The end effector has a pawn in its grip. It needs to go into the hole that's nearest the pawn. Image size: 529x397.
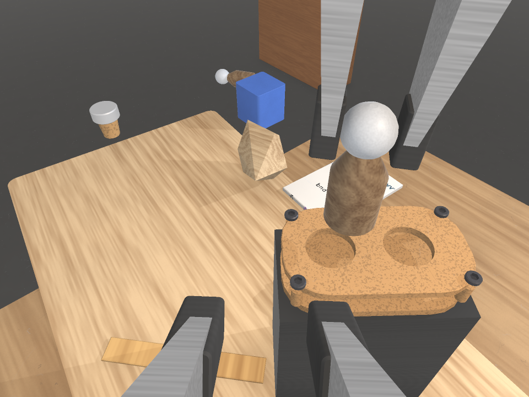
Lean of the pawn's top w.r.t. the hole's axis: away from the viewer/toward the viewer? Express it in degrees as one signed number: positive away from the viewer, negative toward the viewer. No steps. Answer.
0
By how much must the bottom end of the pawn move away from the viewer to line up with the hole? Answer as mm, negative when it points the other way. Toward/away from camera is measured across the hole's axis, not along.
-5.9
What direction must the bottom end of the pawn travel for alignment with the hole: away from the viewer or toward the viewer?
toward
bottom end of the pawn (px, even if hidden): (349,217)
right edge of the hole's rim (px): (355,252)
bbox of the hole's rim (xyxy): [305, 228, 355, 268]
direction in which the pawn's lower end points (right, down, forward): [0.00, 0.71, 0.70]
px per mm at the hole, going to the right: 2.3
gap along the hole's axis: 14.8 mm
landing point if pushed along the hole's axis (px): (344,239)
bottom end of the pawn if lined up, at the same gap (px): (334,224)
